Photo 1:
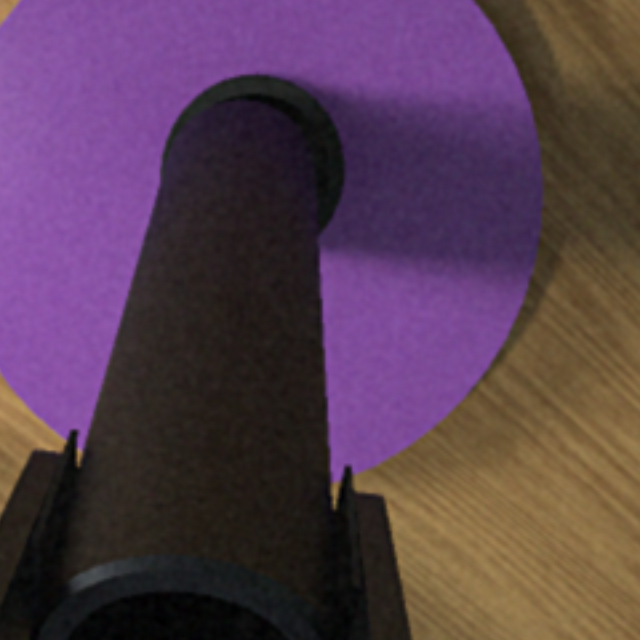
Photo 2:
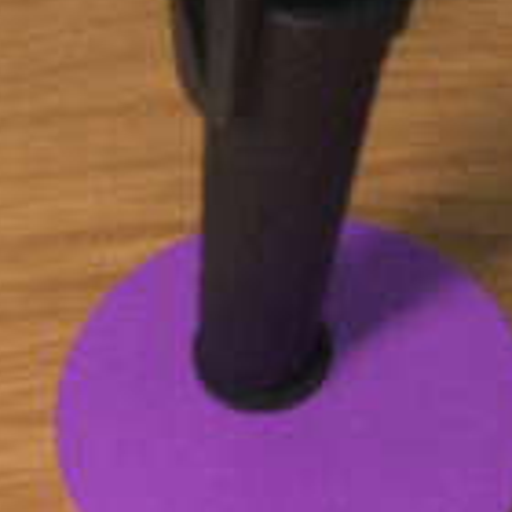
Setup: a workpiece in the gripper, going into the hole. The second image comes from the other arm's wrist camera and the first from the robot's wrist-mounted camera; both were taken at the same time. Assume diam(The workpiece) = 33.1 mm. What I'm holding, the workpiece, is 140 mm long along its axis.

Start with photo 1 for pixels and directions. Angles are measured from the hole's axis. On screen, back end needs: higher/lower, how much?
Higher, 10°
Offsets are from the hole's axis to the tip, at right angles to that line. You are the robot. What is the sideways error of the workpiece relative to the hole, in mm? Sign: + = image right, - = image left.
-2.6 mm
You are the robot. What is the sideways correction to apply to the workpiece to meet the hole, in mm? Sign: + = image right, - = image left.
+2.6 mm
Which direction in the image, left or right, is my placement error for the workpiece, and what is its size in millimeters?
Left, 2.6 mm
